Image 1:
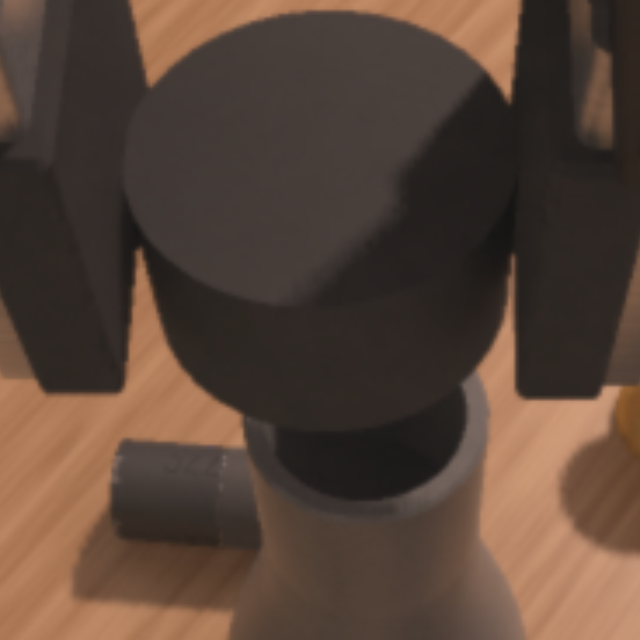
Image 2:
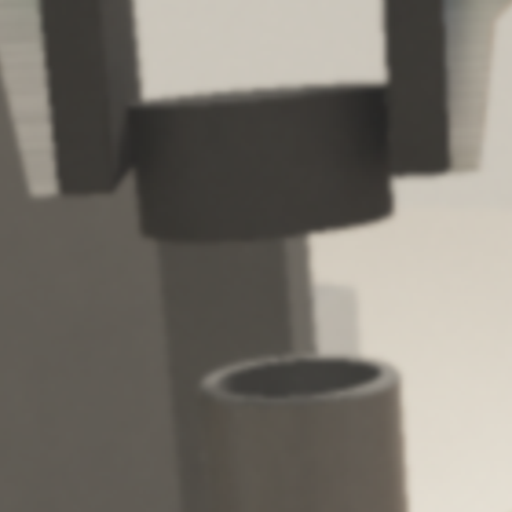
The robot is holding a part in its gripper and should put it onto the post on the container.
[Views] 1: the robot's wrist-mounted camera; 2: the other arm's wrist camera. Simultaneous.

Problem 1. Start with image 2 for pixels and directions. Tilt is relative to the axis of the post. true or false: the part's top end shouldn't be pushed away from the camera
true

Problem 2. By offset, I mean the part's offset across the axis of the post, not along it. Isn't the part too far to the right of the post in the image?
No
